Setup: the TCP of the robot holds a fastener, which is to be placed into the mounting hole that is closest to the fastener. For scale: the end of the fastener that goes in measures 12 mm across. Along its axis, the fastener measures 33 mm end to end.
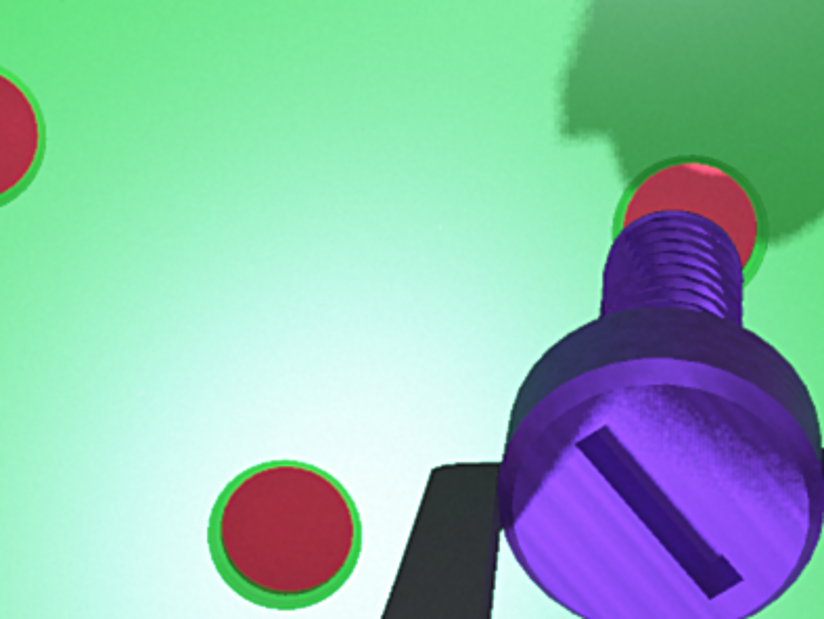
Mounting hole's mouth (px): (690, 232)
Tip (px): (673, 268)
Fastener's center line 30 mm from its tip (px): (662, 483)
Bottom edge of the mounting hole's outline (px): (690, 298)
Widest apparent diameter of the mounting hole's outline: 134 px
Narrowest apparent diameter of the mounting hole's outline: 131 px
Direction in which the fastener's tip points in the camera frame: [0.03, -0.32, 0.95]
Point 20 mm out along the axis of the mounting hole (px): (696, 294)
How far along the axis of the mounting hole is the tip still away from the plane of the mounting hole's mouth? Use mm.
Hard to tell from nearly end-on: about 0 to 19 mm. A side view would help.
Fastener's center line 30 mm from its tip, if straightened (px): (681, 384)
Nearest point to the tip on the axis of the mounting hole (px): (694, 269)
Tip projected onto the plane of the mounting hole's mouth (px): (671, 232)
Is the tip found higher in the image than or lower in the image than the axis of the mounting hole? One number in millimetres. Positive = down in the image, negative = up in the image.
0.0
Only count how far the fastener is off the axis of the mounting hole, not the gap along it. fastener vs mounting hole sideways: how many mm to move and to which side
1.7 mm, right
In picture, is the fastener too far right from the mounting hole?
No
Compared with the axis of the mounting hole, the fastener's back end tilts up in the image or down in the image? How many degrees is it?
Down, 14°
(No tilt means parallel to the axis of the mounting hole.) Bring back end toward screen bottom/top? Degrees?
Toward screen top, 14°
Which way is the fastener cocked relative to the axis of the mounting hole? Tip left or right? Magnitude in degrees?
Right, 3°
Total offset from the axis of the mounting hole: 1.7 mm
